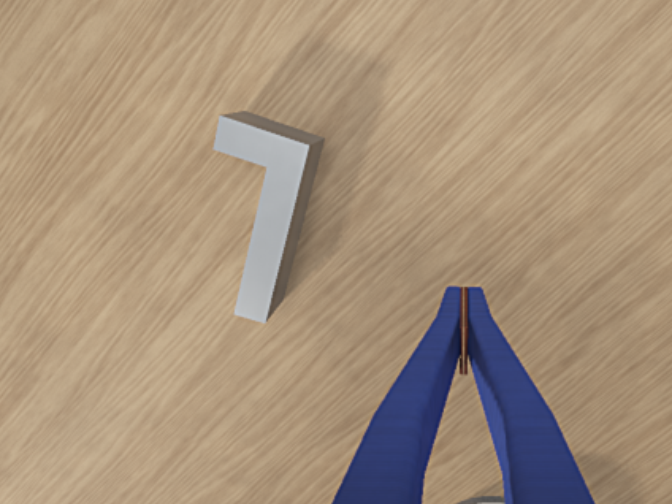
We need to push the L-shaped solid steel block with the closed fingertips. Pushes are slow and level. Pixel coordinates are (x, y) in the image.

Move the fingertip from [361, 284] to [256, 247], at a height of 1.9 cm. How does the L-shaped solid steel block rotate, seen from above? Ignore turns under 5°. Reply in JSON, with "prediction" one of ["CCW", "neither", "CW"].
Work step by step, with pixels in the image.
In the image, it goes mostly left.
The center of mass is at [274, 209]. Projected to the push's height, it's at [270, 212].
The push's line passes below the center of mass.
Pushing left, below the center of mass, turns it clockwise.
Answer: {"prediction": "CW"}
